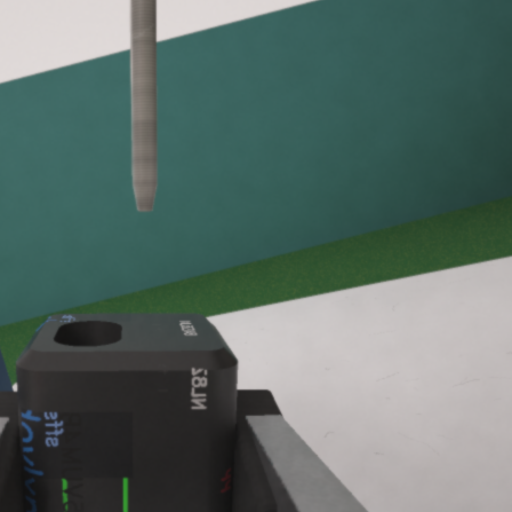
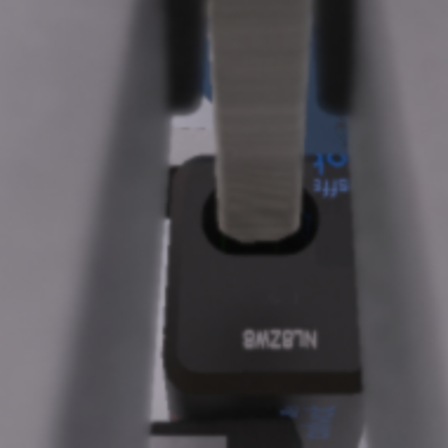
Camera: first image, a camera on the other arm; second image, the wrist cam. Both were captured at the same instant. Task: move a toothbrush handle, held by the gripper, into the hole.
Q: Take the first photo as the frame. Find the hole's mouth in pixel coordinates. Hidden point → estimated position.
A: [89, 332]
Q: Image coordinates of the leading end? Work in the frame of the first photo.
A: [144, 210]
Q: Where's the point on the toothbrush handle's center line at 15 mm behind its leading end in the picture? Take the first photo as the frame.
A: [143, 106]
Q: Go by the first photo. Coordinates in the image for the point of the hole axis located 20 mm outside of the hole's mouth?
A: [86, 207]
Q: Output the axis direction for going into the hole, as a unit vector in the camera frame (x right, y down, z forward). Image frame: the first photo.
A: [0.00, 0.97, 0.25]
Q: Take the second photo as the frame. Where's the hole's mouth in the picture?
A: [260, 217]
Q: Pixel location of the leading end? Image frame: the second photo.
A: [259, 232]
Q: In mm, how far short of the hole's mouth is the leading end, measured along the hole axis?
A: 20 mm
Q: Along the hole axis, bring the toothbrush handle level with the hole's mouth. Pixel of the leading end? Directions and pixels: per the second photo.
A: [256, 282]
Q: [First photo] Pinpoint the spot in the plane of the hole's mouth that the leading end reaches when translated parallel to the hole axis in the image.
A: [144, 332]
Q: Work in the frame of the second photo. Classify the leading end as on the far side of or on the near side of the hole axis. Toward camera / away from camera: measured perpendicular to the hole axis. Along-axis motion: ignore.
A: near side
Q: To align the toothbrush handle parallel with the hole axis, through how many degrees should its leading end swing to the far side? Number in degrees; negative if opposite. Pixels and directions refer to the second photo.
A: 1
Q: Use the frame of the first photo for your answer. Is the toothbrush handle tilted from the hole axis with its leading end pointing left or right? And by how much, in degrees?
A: 1° right
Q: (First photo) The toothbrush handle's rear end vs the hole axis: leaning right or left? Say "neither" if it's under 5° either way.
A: neither
